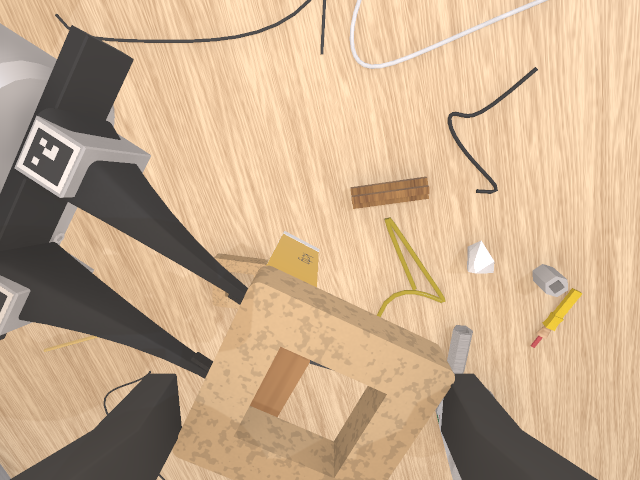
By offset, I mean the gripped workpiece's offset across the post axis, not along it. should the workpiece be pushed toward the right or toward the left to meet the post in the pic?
toward the left
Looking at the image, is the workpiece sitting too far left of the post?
No
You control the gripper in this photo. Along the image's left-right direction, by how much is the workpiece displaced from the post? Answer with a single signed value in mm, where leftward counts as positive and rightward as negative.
-16 mm
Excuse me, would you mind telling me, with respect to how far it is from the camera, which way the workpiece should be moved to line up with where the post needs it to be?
Farther from the camera
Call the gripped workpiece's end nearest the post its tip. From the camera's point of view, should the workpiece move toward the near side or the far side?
Toward the far side.
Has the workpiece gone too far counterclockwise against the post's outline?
Yes
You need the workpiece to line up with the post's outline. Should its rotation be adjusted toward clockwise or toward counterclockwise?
It should be adjusted toward clockwise.
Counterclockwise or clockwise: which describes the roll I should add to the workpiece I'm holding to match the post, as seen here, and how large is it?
Clockwise, 2°.
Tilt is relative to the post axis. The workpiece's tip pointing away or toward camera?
toward
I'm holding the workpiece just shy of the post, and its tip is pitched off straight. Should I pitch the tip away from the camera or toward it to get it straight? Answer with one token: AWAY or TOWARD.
AWAY
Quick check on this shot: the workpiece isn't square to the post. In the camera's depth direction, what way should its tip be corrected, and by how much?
Away from the camera, 3°
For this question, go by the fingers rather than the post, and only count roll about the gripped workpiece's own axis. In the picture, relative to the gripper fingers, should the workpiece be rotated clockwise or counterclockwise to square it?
It should be rotated counterclockwise.
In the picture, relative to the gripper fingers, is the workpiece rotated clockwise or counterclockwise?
It's rotated clockwise.
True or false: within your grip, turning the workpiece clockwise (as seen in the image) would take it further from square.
True
